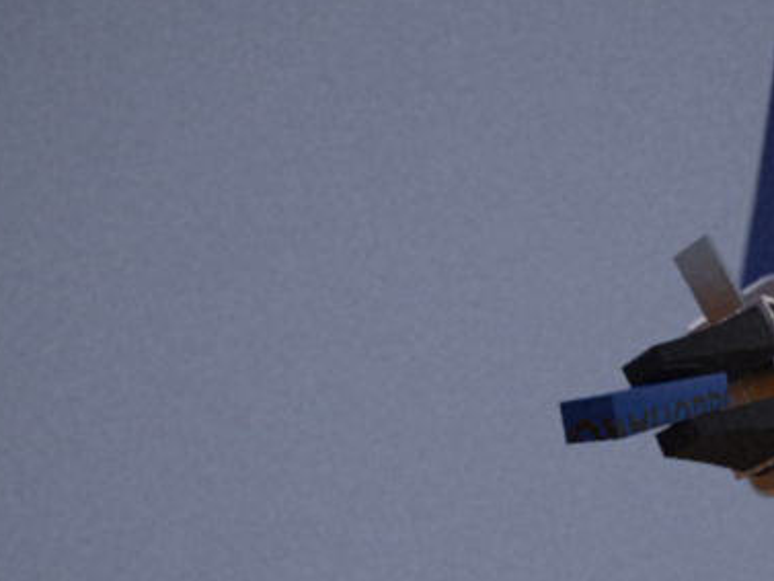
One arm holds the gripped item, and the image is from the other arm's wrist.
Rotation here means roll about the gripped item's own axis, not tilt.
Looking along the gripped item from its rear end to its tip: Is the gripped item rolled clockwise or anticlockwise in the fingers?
Anticlockwise

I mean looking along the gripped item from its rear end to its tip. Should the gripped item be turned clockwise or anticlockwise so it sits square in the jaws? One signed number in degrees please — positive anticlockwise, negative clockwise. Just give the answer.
-21

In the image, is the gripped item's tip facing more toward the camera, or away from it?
Toward

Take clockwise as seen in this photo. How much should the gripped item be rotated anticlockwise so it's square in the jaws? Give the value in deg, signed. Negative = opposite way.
21

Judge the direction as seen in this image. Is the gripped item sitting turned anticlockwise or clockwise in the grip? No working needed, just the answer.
Clockwise
